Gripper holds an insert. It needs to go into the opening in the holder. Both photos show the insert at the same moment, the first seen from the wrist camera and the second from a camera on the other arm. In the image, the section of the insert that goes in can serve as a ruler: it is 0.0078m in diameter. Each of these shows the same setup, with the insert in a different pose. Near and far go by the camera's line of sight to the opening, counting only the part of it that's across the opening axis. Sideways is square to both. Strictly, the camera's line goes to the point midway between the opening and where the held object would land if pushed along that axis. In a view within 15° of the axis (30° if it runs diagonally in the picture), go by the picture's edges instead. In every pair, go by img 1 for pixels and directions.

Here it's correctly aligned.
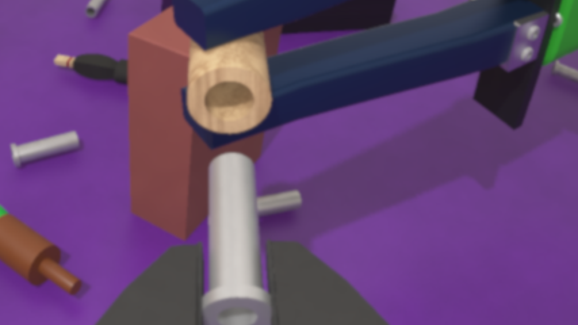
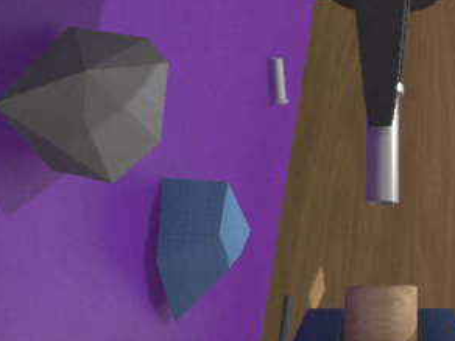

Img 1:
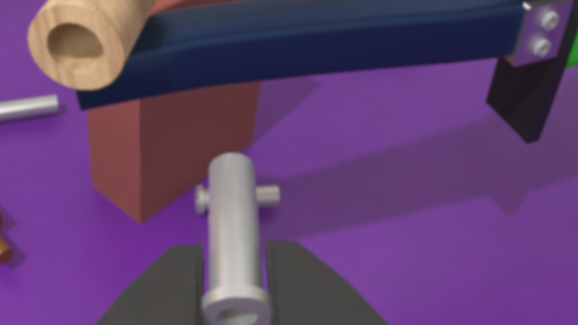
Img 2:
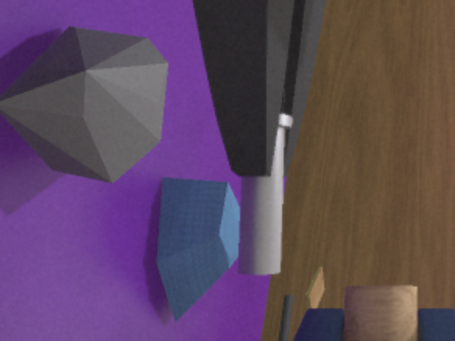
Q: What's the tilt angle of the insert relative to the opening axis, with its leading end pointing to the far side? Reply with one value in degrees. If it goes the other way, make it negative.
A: 4.1

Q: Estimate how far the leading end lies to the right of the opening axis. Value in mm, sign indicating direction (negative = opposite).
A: 31.0

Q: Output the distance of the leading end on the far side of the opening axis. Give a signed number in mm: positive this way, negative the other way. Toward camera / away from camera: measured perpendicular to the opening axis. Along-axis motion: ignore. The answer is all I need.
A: 10.9

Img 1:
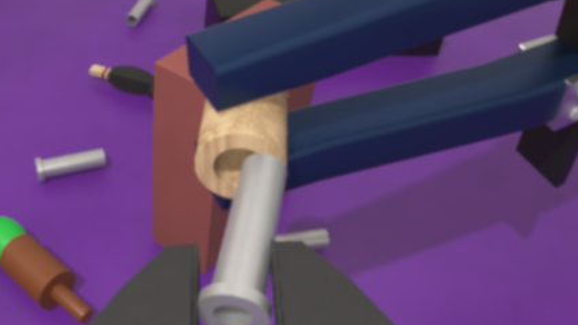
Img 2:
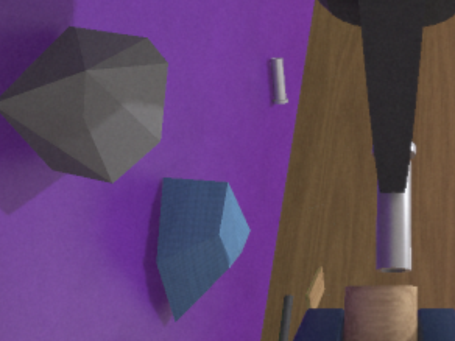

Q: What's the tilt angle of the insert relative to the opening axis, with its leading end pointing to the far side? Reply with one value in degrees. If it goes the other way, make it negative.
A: -0.3

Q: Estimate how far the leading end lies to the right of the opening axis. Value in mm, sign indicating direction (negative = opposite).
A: 4.2

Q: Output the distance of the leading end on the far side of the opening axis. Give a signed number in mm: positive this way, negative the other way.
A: -3.1

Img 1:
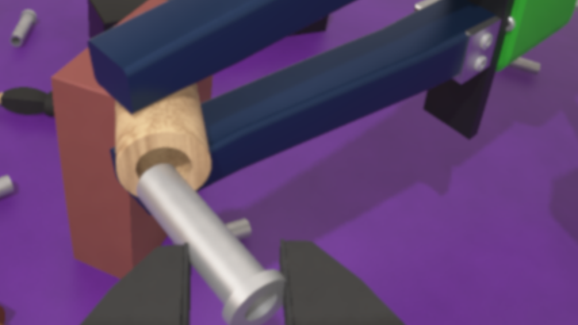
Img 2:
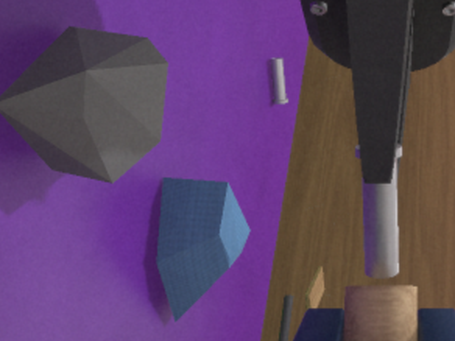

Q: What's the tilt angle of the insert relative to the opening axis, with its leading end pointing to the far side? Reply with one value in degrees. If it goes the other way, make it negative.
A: -0.2

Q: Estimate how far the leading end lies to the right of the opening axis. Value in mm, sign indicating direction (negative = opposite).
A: -1.4

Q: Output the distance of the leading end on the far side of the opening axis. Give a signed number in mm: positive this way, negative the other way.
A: -0.1

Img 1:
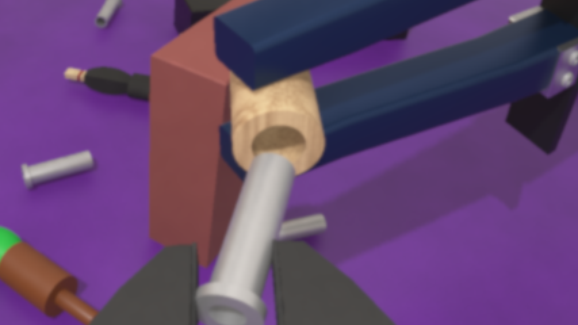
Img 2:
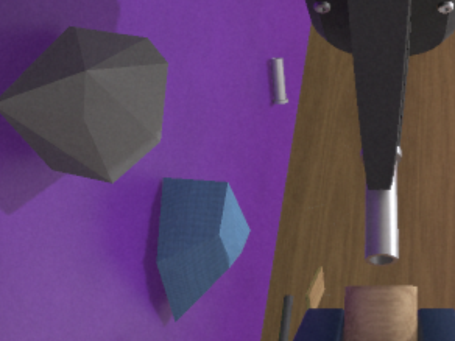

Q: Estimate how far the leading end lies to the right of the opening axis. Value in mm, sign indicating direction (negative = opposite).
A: -1.5

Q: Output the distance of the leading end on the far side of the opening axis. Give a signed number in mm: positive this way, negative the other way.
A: -0.3

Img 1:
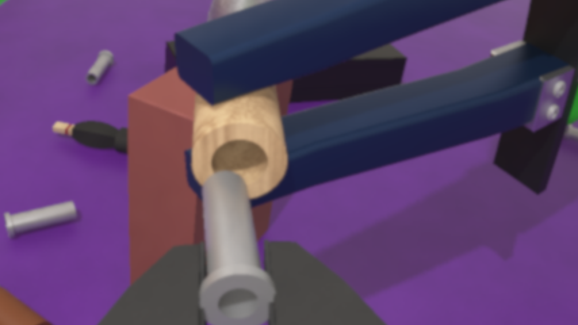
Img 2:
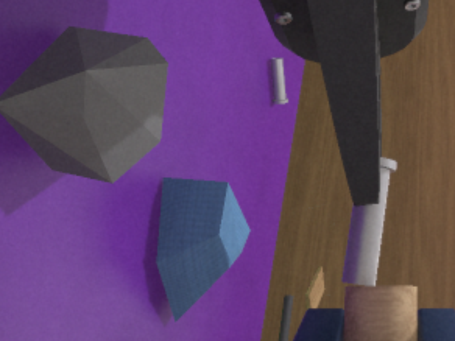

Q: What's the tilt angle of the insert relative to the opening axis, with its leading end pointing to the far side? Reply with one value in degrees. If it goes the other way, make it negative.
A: 7.3

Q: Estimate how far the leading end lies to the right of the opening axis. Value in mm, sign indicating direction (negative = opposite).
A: -2.7

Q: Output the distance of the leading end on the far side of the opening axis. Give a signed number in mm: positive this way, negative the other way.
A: 5.3
